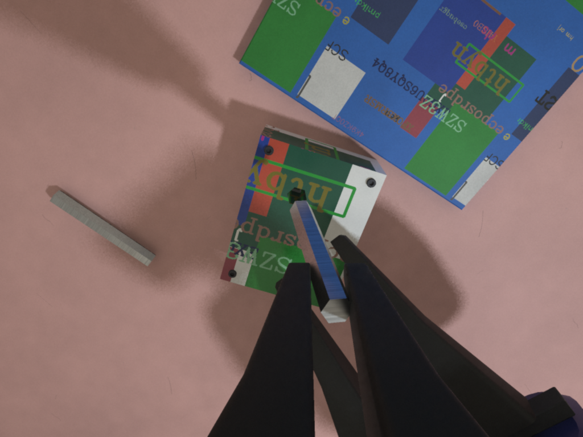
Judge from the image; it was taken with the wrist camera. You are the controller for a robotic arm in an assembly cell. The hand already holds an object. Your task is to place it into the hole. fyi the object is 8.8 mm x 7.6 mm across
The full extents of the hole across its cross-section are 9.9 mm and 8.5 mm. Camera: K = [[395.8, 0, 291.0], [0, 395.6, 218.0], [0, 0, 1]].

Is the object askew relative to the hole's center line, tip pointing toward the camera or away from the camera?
Toward
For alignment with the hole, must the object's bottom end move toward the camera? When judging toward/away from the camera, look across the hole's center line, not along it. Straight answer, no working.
No
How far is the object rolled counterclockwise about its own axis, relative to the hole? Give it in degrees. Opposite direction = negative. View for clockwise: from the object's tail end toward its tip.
+18
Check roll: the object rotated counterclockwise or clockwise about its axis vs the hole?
Counterclockwise
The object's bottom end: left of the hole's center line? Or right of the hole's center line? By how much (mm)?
Right, 1.8 mm
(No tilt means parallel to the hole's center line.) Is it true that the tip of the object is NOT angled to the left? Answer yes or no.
no
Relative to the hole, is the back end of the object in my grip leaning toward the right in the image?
Yes
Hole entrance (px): (296, 196)
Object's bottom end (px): (300, 209)
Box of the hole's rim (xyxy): [287, 187, 306, 205]
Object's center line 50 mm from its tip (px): (327, 283)
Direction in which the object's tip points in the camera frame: [-0.13, -0.44, 0.89]
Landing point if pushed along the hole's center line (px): (301, 185)
